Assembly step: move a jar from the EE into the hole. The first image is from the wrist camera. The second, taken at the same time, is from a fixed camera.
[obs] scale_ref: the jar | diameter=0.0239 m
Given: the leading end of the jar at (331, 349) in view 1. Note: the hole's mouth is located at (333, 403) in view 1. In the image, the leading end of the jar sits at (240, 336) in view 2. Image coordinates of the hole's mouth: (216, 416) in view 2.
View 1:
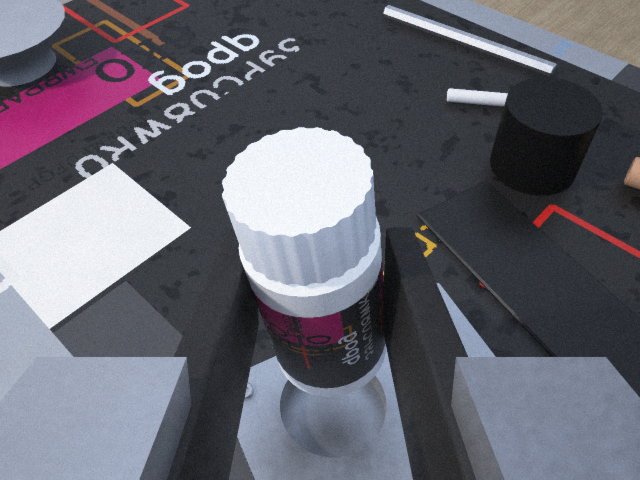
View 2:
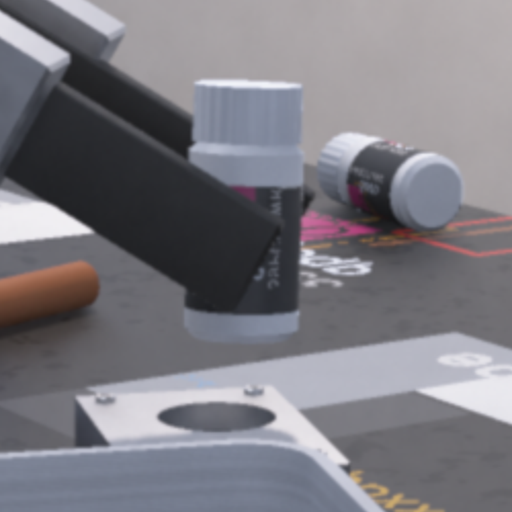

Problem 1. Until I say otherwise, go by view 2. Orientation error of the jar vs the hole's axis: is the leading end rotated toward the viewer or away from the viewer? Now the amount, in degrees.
Toward, 5°
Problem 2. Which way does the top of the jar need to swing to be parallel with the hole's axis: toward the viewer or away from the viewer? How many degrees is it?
Toward, 5°
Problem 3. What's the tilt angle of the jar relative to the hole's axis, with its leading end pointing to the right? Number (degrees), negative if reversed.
-1
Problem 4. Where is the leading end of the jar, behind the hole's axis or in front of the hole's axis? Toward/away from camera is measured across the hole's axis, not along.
In front
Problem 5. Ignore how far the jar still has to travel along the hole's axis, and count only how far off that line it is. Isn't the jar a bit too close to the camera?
Yes
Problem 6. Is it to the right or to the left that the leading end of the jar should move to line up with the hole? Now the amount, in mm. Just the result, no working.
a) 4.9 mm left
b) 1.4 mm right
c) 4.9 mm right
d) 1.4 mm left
a
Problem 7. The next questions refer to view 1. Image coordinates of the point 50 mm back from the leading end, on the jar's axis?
(299, 191)
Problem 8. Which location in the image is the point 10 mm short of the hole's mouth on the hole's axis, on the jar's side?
(332, 385)
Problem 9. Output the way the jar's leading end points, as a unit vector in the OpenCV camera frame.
[0.12, 0.63, 0.77]
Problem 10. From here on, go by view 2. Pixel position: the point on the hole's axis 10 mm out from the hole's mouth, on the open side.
(217, 370)
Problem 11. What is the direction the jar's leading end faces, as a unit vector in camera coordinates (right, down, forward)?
[-0.04, 1.00, 0.07]
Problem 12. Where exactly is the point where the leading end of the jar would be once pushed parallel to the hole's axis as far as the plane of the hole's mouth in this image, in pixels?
(240, 417)
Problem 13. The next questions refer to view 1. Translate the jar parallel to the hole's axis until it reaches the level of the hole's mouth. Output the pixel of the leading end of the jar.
(332, 383)
